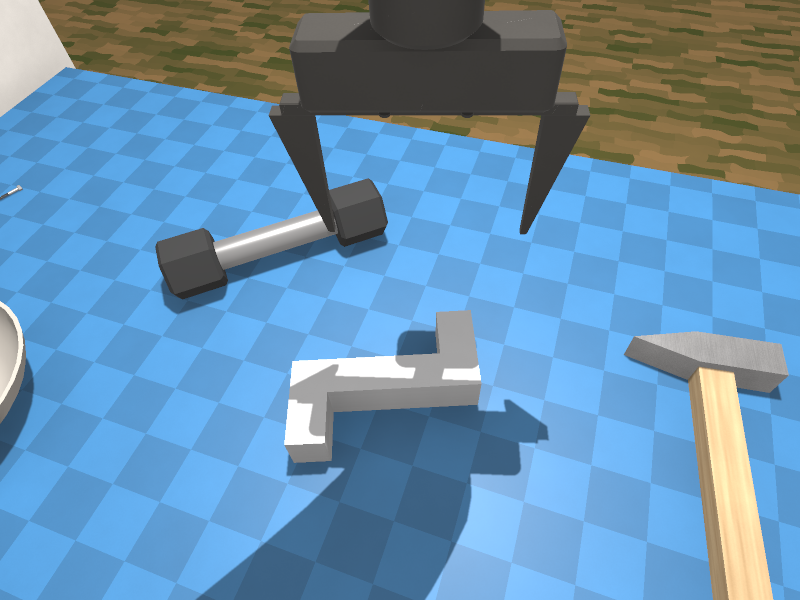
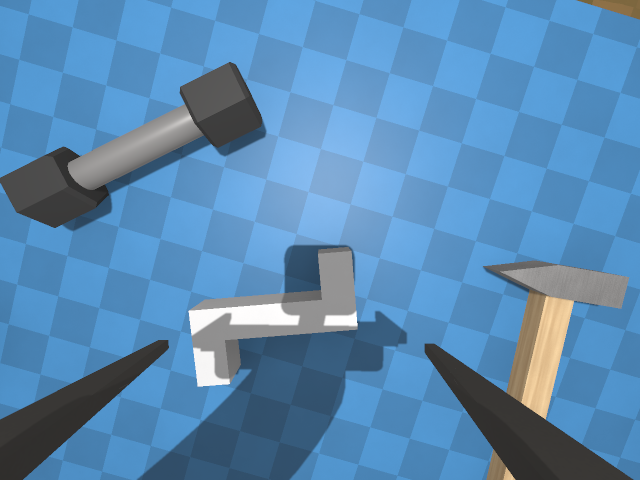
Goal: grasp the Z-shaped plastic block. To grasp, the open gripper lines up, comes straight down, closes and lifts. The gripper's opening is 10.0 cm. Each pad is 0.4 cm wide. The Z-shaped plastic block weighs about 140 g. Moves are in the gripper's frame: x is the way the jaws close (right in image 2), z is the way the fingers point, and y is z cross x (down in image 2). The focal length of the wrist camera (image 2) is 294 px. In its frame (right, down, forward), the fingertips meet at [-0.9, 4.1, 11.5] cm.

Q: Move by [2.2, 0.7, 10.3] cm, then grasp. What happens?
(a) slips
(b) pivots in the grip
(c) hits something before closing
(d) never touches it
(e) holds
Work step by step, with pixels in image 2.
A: Open fingertips: [271, 293] and [406, 295]
Their height above the table: 3.4 cm
Way in: clear.
Between the pads: nothing. They close 0.4 cm short of it.
Answer: d

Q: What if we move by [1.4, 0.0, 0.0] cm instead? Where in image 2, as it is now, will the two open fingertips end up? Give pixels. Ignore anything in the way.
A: [204, 344] and [460, 347]

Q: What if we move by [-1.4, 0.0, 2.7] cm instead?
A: [168, 319] and [375, 322]

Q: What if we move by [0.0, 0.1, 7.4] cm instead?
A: [228, 296] and [384, 298]

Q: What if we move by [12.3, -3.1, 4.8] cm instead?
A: [438, 253] and [624, 255]

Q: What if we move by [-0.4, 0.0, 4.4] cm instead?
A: [204, 309] and [389, 311]

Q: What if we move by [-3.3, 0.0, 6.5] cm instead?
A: [170, 298] and [333, 300]

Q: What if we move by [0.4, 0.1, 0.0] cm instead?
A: [179, 346] and [435, 349]
